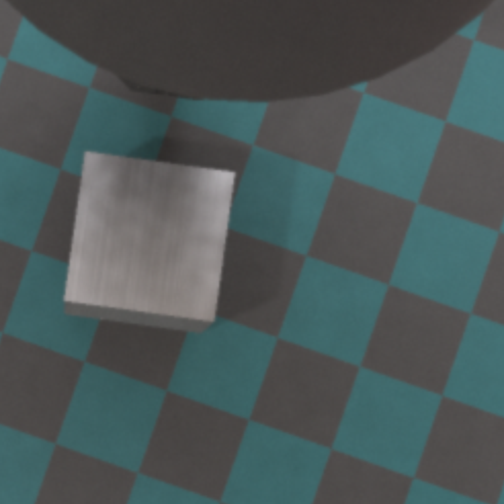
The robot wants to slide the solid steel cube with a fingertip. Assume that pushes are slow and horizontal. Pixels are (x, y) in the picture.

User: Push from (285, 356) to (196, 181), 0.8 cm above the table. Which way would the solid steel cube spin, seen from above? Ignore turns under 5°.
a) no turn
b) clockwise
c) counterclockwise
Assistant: c
